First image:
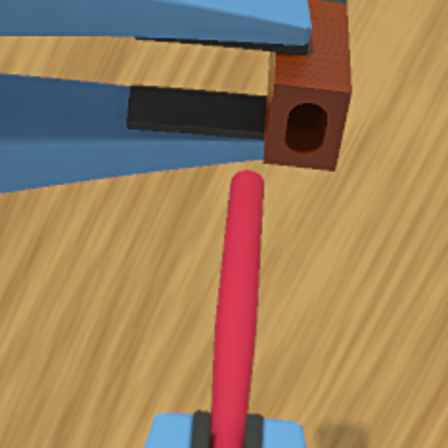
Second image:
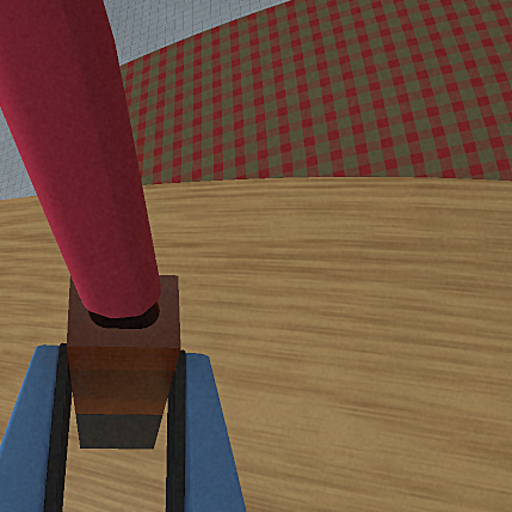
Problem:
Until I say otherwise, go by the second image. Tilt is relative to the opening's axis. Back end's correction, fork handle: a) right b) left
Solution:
a

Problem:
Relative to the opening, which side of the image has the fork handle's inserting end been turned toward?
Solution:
Right

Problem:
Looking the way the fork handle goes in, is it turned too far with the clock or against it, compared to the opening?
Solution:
Against it

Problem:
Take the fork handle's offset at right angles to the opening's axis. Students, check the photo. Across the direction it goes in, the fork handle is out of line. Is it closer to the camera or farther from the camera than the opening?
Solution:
Closer
